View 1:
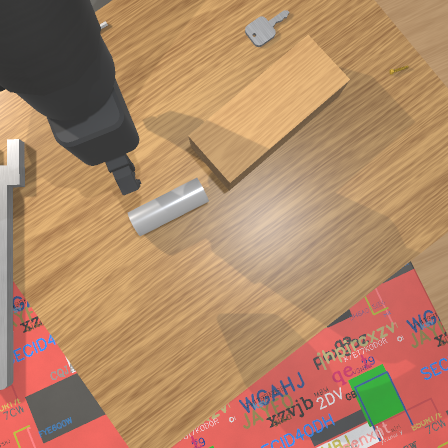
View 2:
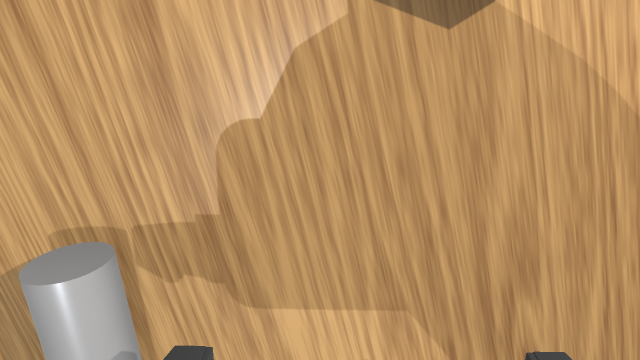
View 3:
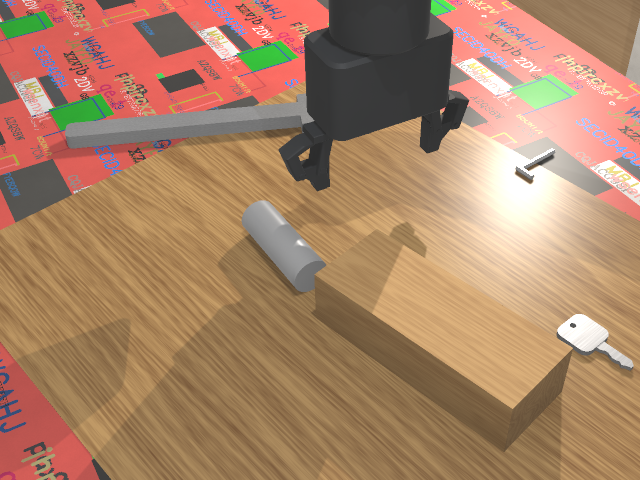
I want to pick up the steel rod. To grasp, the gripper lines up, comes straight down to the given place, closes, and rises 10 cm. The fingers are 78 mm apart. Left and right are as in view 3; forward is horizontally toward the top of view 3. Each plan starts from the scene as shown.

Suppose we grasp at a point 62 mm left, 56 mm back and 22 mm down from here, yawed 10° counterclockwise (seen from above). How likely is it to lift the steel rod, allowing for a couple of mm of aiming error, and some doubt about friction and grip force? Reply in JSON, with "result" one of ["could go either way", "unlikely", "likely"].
{"result": "likely"}

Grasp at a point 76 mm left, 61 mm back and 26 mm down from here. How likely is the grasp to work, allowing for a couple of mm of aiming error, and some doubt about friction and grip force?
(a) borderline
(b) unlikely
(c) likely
c

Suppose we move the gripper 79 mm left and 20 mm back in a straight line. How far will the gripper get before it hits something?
All the way

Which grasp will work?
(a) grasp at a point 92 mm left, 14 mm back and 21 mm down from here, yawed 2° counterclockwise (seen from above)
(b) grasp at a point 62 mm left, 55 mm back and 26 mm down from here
(b)

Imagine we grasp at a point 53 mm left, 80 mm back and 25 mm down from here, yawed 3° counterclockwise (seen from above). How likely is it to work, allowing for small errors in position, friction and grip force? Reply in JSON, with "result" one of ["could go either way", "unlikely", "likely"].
{"result": "likely"}

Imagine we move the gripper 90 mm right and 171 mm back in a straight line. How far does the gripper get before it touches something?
About 58 mm

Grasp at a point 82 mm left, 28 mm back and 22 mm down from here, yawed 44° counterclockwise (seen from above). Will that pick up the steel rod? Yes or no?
No

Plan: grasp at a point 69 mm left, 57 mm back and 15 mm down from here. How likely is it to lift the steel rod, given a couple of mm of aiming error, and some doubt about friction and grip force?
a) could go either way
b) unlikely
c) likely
b

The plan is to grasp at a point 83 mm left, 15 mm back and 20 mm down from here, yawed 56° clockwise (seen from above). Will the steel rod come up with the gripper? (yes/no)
no

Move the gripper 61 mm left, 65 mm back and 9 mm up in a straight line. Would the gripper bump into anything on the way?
No

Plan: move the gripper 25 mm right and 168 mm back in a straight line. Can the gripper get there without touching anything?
No.

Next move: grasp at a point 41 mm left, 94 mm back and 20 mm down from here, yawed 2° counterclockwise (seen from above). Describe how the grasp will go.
A finger hits the block on the way in.

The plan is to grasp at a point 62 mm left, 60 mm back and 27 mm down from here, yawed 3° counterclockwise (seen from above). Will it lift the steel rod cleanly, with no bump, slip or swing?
Yes.
